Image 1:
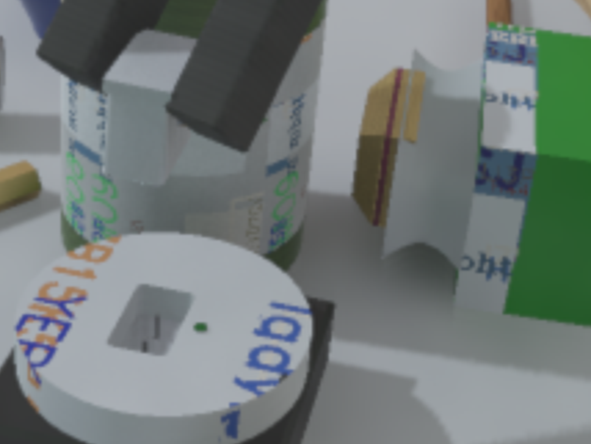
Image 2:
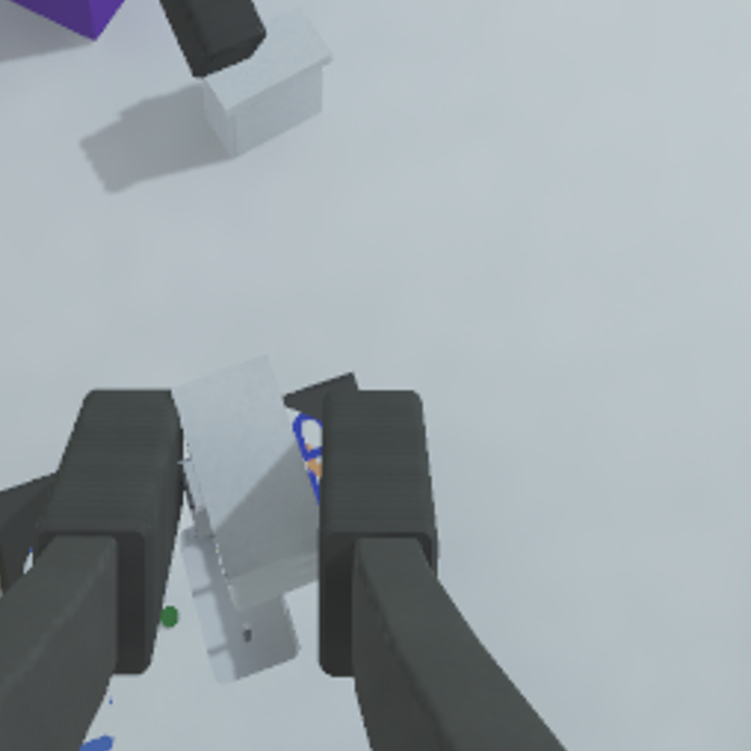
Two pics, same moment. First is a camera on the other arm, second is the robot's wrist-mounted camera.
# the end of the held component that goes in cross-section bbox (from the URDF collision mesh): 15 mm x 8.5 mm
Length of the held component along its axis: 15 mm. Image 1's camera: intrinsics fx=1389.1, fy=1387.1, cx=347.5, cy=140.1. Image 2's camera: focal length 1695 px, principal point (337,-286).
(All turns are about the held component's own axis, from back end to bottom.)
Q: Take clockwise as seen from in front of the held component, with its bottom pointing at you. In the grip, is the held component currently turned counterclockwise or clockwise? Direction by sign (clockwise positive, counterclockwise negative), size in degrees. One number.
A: 20

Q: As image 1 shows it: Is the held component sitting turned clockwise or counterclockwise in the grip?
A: Counterclockwise

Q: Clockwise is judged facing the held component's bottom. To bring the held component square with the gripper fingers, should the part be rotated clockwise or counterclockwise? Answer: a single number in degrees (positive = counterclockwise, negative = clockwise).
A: 20

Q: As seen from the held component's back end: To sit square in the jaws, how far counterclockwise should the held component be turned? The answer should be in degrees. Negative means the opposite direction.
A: -20
